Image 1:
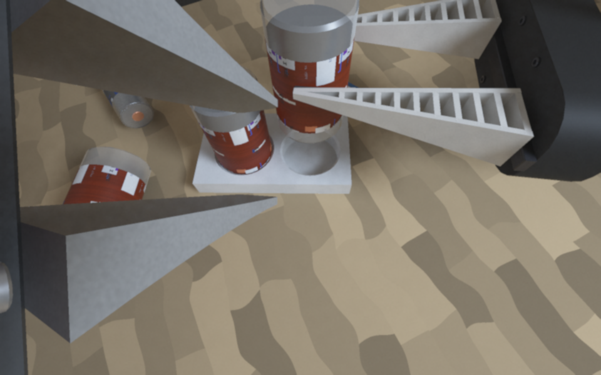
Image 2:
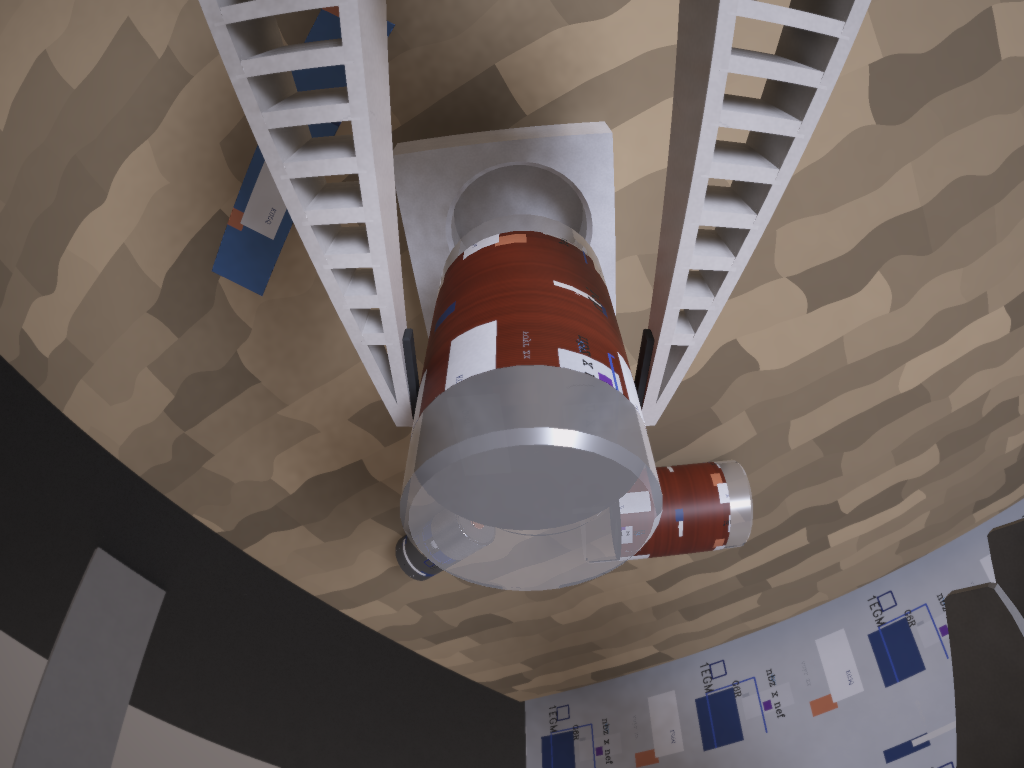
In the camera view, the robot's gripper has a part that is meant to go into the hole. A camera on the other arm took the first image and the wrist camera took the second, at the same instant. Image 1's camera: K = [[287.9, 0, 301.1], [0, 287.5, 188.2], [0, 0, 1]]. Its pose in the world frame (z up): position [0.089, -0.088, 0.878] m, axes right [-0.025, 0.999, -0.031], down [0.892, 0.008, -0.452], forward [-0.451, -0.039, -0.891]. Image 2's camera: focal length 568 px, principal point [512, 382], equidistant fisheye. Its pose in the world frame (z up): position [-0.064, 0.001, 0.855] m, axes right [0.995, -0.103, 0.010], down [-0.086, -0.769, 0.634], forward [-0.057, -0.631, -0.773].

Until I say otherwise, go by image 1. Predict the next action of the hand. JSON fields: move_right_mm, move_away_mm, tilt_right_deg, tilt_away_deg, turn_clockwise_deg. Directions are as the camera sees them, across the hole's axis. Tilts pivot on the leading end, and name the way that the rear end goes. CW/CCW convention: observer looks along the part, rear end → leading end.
{"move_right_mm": 0.0, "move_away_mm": 0.0, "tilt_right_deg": 0, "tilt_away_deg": 0, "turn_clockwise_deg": 0}
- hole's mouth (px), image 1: [310, 149]
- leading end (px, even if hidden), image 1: [310, 118]
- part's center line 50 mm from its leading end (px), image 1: [309, 68]
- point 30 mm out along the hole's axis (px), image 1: [310, 129]
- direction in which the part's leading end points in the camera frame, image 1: [0.03, 0.45, 0.89]
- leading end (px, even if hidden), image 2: [522, 286]
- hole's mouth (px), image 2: [519, 231]
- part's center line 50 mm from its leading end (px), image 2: [526, 384]
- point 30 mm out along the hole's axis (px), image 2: [521, 266]
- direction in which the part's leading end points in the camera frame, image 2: [-0.01, -0.63, 0.77]
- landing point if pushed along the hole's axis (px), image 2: [519, 231]
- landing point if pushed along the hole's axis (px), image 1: [310, 149]
